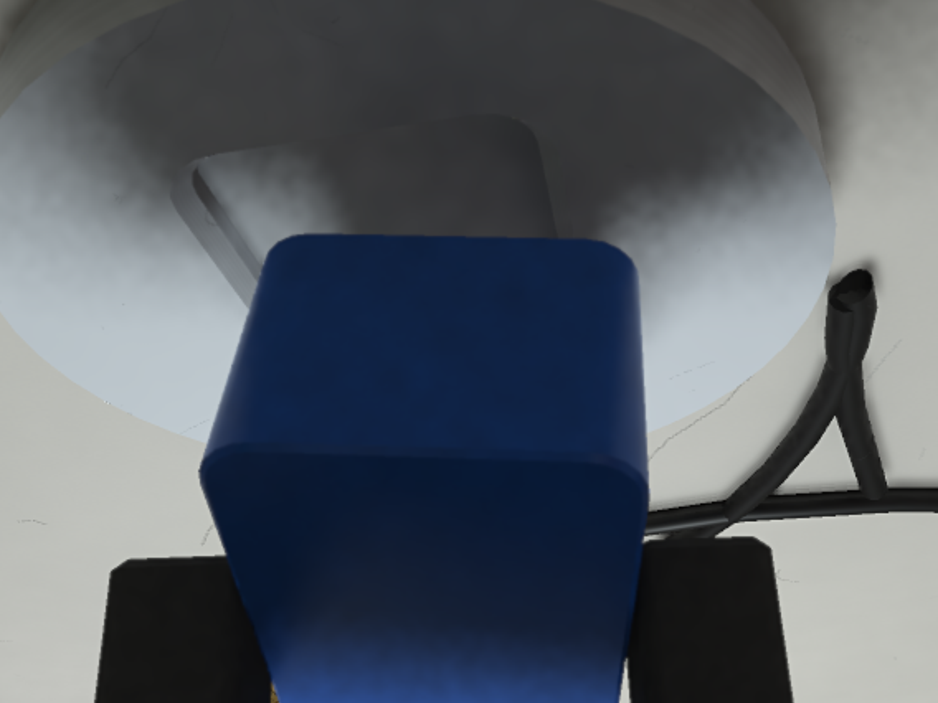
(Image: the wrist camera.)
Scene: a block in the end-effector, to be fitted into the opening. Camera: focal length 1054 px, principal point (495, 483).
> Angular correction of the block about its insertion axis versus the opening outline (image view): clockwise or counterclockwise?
counterclockwise
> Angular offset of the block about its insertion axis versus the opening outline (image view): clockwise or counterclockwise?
clockwise
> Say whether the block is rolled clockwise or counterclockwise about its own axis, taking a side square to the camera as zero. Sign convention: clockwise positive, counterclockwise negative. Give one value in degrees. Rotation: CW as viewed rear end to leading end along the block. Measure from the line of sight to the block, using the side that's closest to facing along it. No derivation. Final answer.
-6
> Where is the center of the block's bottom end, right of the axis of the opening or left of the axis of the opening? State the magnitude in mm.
Right, 4.8 mm
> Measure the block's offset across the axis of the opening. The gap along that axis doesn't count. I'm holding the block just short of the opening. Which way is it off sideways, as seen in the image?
Right.
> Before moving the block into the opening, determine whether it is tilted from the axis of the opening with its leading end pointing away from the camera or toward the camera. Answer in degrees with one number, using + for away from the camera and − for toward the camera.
17
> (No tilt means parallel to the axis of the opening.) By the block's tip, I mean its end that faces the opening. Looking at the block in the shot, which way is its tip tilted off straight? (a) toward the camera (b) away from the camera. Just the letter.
b
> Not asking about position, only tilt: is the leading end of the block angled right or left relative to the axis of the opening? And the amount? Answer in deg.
Right, 6 deg
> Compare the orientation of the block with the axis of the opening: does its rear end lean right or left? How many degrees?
Left, 6 deg
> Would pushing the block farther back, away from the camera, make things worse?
No
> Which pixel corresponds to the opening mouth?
(417, 305)
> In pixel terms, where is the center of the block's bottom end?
(461, 441)
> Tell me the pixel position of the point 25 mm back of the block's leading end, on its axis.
(440, 631)
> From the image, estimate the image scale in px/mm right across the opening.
8.2
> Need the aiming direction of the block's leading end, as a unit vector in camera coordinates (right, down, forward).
[0.06, -0.77, 0.64]
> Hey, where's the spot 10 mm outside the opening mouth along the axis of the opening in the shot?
(418, 377)
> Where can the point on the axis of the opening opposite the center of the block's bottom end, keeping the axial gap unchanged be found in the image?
(418, 454)
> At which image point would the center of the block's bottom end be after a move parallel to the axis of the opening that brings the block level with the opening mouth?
(457, 289)
